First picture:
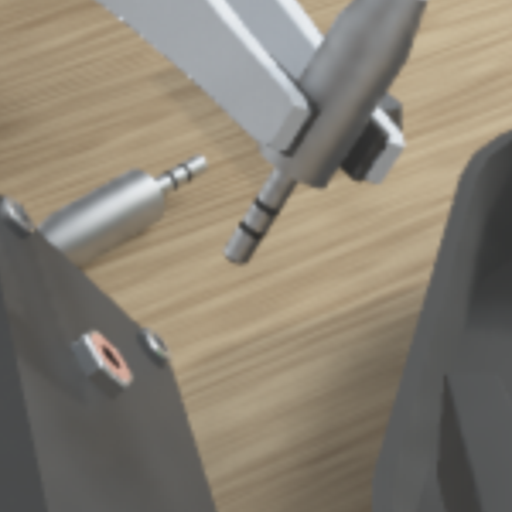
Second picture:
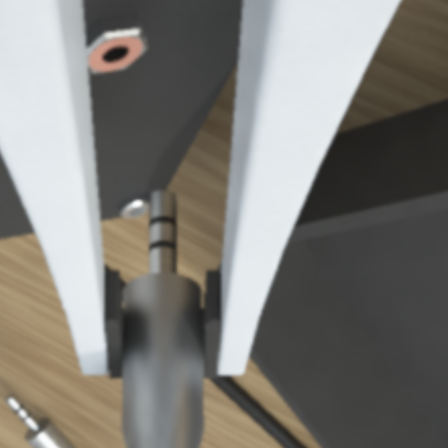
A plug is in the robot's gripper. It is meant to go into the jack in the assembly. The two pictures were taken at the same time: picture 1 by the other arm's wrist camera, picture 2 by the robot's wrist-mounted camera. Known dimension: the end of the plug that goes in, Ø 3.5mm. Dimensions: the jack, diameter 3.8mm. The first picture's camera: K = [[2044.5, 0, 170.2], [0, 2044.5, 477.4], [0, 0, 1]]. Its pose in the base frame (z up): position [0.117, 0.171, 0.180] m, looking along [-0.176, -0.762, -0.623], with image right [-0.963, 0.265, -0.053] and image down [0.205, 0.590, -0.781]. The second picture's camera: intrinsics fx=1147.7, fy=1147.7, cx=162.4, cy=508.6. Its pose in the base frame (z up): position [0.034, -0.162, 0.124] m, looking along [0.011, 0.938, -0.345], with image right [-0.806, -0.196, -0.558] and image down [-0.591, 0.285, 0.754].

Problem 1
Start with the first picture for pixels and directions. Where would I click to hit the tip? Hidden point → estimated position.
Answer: x=233, y=259
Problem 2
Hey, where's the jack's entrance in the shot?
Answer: x=110, y=357
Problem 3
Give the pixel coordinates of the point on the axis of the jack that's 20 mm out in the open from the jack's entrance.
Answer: x=232, y=261
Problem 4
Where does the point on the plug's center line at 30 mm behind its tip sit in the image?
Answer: x=362, y=53
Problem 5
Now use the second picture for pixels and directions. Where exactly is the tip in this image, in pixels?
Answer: x=162, y=194
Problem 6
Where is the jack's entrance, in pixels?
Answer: x=115, y=54
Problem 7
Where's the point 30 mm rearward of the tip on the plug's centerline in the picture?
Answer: x=162, y=412
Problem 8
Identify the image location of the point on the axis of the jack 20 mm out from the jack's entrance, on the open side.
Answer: x=163, y=192
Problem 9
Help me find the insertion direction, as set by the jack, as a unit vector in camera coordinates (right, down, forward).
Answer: [-0.31, -0.94, 0.14]
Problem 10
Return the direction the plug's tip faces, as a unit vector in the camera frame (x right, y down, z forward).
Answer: [0.00, -0.95, 0.31]
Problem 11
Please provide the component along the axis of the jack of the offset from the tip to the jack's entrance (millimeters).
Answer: 20.2 mm
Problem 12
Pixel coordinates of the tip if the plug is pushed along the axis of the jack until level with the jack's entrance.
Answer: x=114, y=53
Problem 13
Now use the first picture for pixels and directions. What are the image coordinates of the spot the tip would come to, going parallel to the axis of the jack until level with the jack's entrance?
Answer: x=110, y=356
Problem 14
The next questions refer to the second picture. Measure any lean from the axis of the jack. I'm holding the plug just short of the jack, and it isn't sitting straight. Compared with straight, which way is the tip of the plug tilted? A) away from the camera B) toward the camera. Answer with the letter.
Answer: A
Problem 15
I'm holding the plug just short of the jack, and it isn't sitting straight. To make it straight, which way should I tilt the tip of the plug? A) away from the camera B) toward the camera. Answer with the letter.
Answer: B
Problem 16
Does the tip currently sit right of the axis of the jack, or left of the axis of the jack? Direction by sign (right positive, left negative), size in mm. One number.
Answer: -0.1
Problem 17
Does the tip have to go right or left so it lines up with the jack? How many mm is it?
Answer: Right, 0.1 mm
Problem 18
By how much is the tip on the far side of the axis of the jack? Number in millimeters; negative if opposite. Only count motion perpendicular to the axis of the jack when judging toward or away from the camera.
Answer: -0.1
